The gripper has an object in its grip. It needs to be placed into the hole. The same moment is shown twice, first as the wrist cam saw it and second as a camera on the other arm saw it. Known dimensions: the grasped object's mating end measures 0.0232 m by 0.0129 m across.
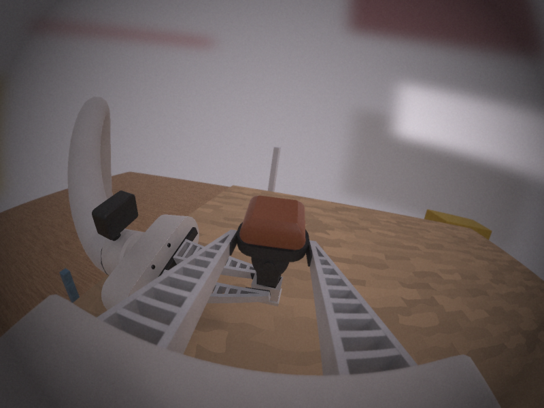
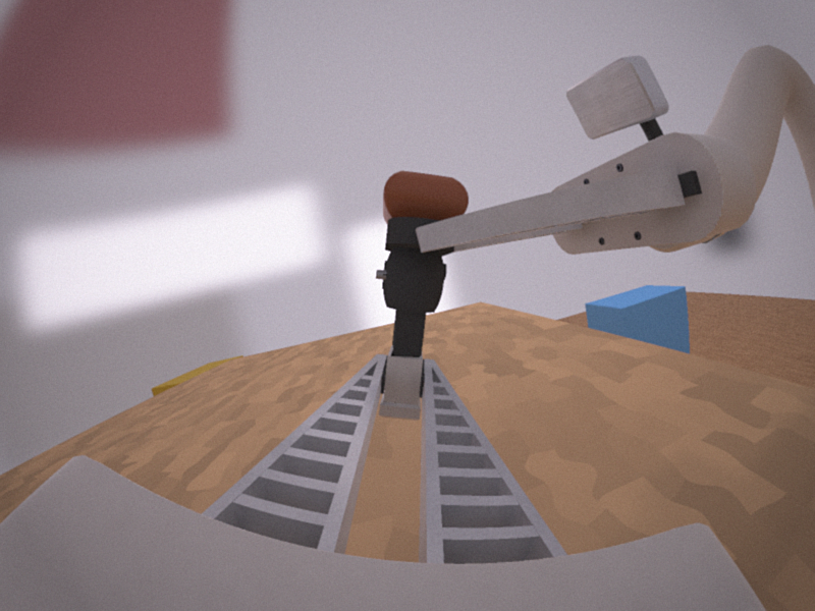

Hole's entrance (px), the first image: x=267, y=280
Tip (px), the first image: x=267, y=280
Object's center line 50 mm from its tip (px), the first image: x=272, y=242
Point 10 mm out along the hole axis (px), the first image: x=268, y=274
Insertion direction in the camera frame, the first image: [-0.09, 0.81, 0.58]
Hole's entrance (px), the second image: x=406, y=352
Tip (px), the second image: x=406, y=351
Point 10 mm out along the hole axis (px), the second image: x=408, y=331
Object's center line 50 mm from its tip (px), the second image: x=417, y=247
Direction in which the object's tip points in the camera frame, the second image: [-0.10, 0.99, 0.07]
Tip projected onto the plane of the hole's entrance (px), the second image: x=406, y=352
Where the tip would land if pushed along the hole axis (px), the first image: x=267, y=280
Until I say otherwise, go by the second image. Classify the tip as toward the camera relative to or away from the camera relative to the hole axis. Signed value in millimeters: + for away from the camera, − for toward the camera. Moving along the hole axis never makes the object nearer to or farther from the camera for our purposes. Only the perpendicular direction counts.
0
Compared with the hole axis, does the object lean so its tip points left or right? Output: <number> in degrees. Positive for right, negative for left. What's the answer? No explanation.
0
